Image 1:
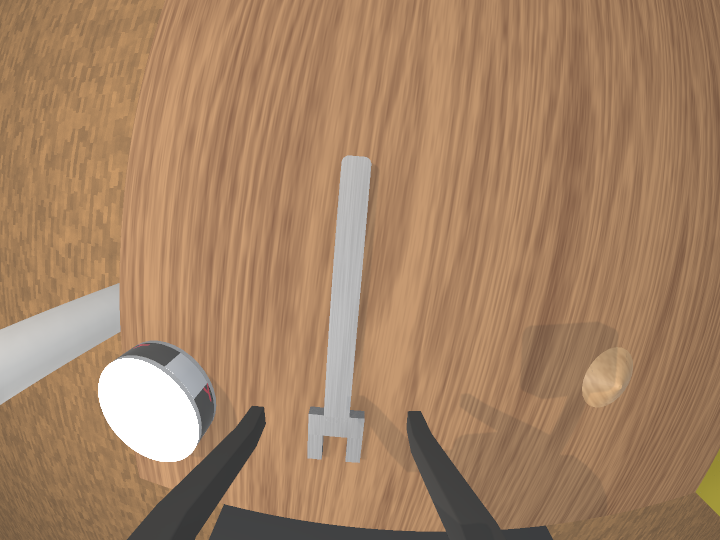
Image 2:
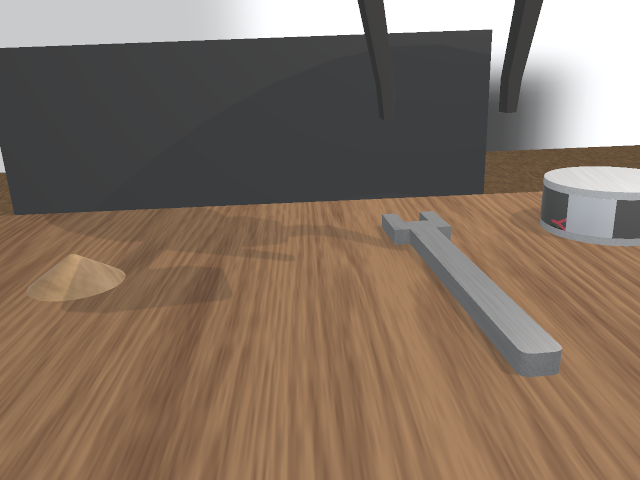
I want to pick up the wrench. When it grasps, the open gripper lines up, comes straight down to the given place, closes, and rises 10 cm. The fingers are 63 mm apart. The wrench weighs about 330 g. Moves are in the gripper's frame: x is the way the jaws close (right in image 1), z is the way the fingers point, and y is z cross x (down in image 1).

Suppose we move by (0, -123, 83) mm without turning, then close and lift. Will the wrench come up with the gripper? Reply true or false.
false

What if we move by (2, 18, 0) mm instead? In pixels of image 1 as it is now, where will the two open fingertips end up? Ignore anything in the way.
(271, 447) and (407, 452)

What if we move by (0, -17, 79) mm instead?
(293, 324) and (394, 326)
